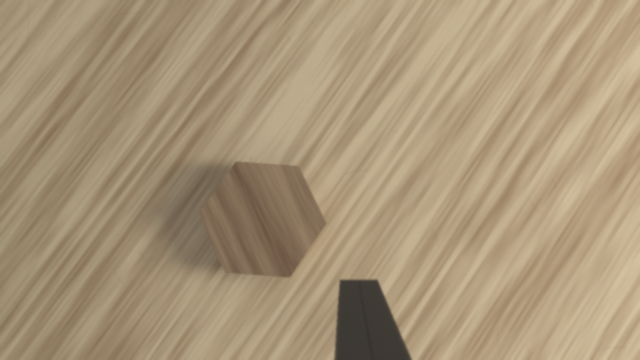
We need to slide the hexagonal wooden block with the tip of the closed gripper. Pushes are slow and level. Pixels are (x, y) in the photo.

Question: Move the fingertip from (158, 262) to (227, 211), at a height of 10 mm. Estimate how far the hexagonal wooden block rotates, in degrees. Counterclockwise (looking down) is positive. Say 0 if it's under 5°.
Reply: -17
